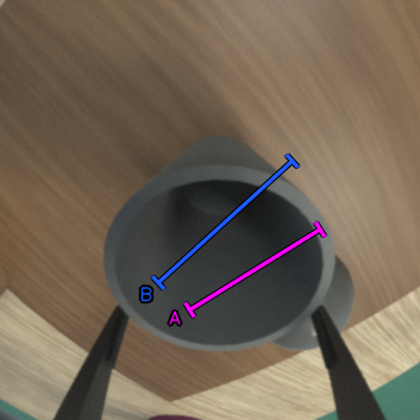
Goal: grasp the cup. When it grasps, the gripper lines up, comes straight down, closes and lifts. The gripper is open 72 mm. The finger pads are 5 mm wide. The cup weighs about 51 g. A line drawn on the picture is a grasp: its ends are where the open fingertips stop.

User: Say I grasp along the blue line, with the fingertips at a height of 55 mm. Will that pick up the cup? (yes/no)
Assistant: yes
